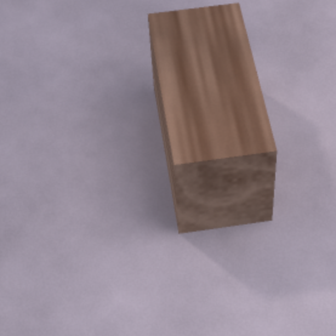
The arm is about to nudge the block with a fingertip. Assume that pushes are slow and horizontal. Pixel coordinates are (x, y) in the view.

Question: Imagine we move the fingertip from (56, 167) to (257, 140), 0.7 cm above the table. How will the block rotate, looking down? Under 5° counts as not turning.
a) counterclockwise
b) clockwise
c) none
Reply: a
